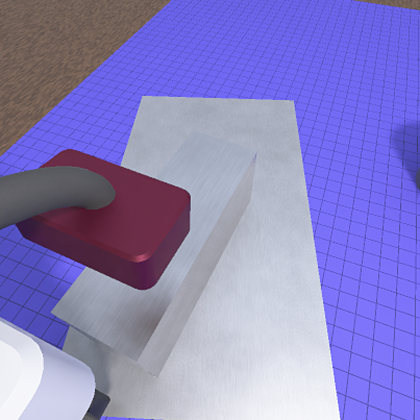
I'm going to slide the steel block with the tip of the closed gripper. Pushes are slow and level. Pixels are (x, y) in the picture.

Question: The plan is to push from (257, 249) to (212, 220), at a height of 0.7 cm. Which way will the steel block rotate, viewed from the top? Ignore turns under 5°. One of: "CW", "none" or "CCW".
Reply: CCW
